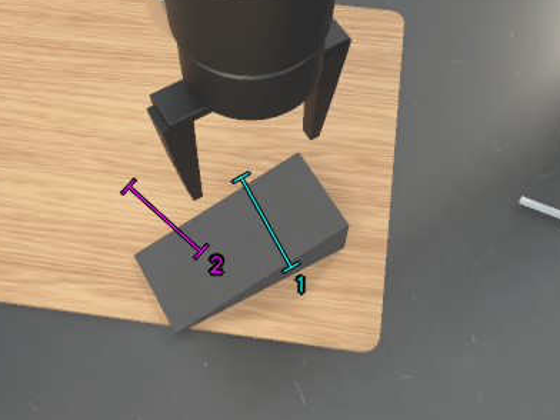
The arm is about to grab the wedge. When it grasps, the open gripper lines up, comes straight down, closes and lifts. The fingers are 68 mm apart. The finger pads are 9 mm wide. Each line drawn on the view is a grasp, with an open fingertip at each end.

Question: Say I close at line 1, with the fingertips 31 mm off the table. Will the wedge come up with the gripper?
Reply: No.
